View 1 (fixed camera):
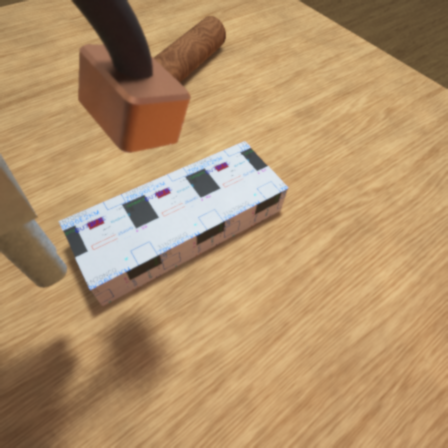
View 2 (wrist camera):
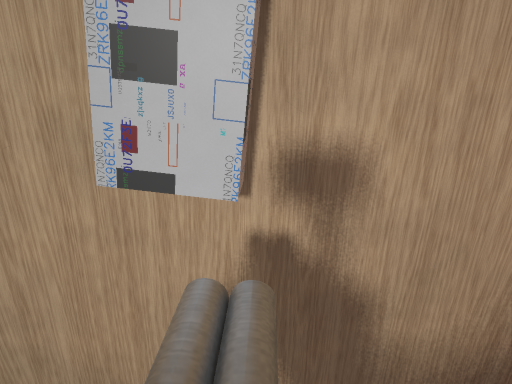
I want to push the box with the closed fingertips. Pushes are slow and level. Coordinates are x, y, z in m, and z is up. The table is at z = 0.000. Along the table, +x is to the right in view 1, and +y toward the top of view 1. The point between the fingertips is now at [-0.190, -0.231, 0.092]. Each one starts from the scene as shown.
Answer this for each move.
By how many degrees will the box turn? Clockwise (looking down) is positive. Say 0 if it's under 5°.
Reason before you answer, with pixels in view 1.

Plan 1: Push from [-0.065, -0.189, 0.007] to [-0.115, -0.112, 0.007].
Center of mass: [180, 215]
Path: [250, 268] to [196, 195]
Looking along the push, its line passes 0.027 m right of the center of mass.
Pushing on the right turns it counterclockwise.
Answer: -35

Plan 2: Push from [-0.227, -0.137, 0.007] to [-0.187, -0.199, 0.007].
Center of mass: [180, 215]
Path: [71, 212] to [102, 276]
Looking along the push, its line passes 0.081 m right of the center of mass.
Pushing on the right turns it counterclockwise.
Answer: -27

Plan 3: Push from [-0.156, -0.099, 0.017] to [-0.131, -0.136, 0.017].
Center of mass: [180, 215]
Path: [153, 176] to [176, 209]
The line of the push goes through the center of mass.
That leaves almost no lever to turn it.
Answer: 0
